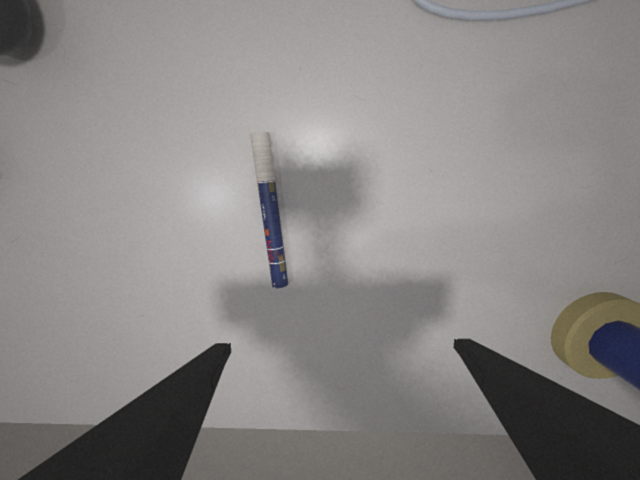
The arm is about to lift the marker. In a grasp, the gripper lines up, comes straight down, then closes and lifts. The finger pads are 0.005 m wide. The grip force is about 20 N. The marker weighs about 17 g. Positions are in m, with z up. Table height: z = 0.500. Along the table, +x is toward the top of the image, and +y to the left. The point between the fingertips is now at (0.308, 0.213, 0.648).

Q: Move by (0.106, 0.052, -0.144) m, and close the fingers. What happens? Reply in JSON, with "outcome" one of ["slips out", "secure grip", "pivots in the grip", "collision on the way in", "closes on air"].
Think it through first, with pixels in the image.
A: Open fingertips: (212, 140) and (328, 138)
Their height above the table: 0.004 m
Way in: clear.
The fingers overlap it by 0.012 m from their tips.
Width at the pads: 0.016 m
Once gripped, the pads press on it head-on.
Weight: about 17 g
Center of mass: (270, 213), 0.065 m horizontally from the middle of where it's gripped
The pads can hold that.
Answer: {"outcome": "secure grip"}
